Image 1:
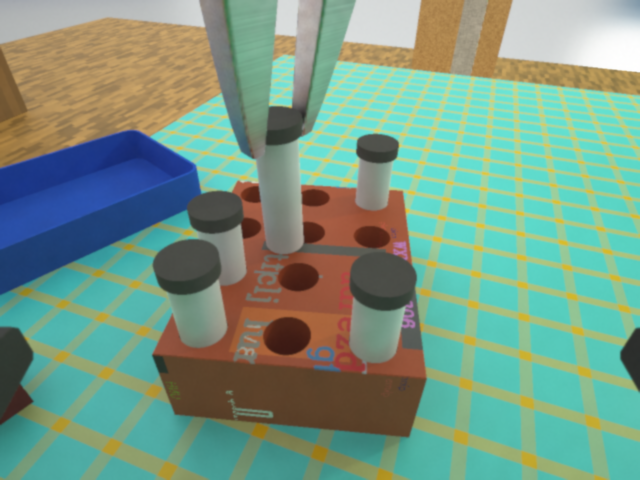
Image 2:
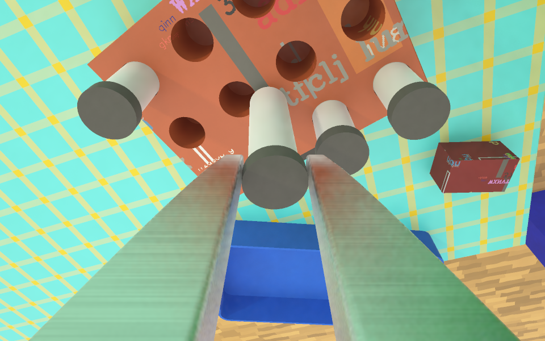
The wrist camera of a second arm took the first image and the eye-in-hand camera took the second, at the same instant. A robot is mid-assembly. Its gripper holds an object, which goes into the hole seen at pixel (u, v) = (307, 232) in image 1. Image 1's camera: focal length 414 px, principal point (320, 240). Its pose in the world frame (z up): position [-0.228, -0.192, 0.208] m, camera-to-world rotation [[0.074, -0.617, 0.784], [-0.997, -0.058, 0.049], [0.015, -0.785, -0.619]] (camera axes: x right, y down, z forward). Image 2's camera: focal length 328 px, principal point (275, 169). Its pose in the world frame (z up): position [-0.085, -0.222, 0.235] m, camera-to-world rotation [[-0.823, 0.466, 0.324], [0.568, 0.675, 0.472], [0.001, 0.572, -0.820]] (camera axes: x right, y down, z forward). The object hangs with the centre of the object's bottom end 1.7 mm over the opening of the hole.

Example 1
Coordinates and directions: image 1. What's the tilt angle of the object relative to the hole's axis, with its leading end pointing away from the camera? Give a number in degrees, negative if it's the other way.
3
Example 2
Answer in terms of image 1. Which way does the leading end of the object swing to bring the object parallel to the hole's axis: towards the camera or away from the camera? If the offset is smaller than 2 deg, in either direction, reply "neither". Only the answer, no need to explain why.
towards
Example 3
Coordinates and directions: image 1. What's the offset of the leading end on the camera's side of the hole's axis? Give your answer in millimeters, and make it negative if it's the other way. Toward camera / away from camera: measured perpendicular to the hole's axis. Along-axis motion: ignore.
12
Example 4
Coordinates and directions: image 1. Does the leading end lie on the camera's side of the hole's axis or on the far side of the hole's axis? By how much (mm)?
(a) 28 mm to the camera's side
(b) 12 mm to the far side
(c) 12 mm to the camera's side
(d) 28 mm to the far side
c
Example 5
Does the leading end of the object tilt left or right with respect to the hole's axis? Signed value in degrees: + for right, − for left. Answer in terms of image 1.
2
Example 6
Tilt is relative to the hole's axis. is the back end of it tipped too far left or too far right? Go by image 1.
left
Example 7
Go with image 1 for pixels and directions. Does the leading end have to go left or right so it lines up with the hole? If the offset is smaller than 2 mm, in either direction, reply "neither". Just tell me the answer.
right
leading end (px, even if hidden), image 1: (285, 242)
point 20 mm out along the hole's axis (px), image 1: (306, 205)
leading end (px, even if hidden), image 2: (268, 104)
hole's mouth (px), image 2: (238, 99)
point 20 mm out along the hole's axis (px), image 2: (234, 114)
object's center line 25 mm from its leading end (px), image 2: (270, 123)
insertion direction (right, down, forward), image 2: [0.00, -0.57, 0.82]
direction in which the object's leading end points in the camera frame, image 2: [-0.05, -0.56, 0.82]
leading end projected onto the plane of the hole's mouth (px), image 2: (268, 103)
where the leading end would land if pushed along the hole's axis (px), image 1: (285, 244)
